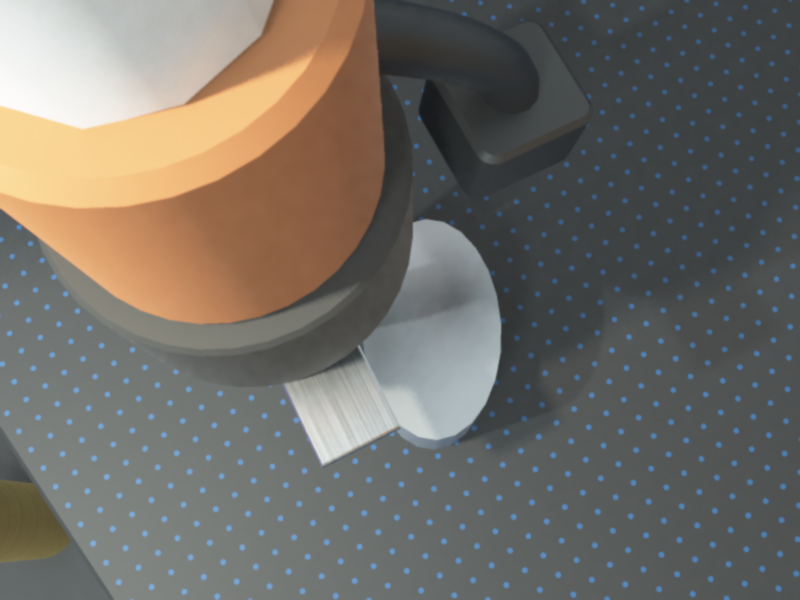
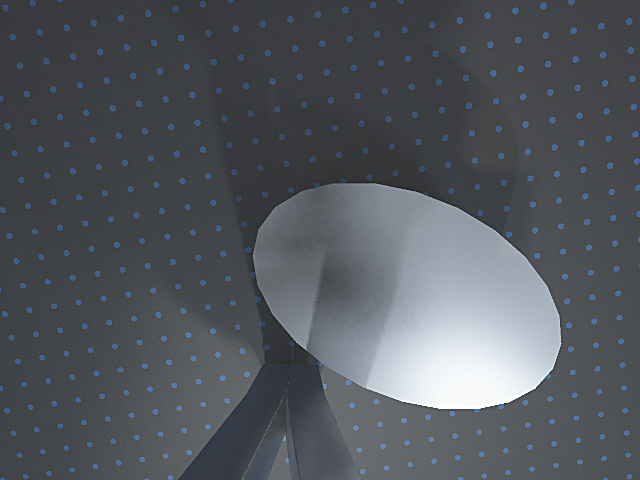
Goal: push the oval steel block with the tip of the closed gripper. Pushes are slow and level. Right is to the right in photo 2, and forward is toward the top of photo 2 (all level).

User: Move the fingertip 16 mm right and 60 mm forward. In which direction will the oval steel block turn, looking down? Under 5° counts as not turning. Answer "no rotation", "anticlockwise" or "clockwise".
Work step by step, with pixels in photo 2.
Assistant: The push goes from [290, 382] to [339, 203].
In photo 2, it goes mostly up.
The center of mass is at [393, 279]. Projected to the push's height, it's at [385, 269].
The push's line passes left of the center of mass.
Pushing up, left of the center of mass, turns it clockwise.
Answer: clockwise
